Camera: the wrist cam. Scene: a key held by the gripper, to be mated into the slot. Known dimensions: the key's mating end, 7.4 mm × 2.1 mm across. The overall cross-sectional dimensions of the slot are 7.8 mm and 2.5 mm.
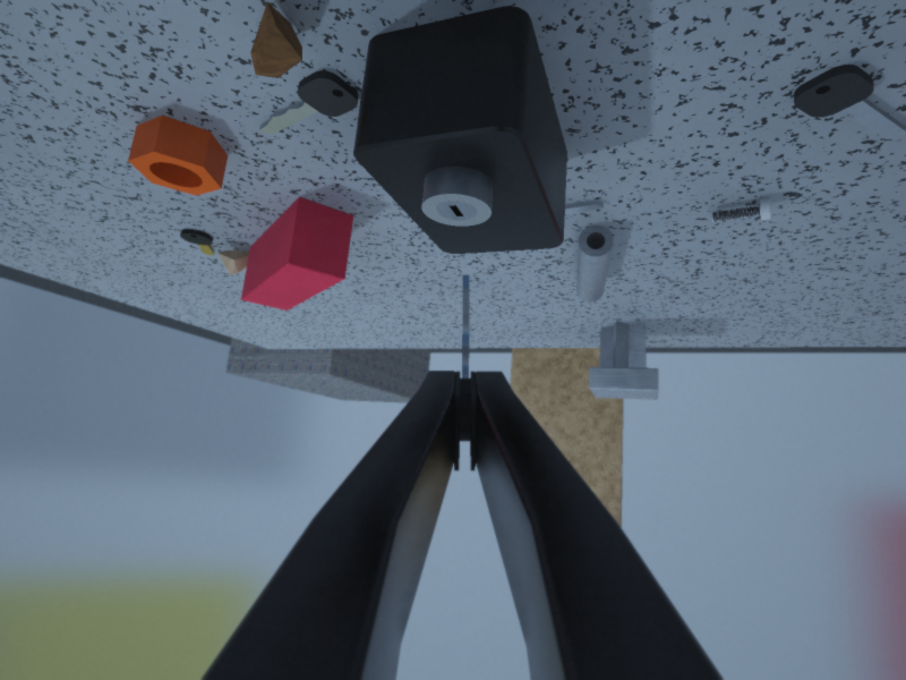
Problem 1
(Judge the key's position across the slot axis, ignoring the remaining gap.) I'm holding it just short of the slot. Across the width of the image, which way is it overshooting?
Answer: To the right.
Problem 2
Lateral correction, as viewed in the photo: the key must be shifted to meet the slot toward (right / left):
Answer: Left
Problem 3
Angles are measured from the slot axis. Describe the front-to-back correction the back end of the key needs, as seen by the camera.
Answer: Leaning toward the camera
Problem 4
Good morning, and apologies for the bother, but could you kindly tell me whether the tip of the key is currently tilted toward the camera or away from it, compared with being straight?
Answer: Toward
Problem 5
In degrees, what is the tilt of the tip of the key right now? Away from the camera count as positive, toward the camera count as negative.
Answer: -4°
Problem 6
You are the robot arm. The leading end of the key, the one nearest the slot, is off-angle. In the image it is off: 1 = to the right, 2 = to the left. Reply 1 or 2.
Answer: 2
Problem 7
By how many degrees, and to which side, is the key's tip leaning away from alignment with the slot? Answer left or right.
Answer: 4 degrees, left
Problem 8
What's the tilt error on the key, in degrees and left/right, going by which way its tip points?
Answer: 4° left
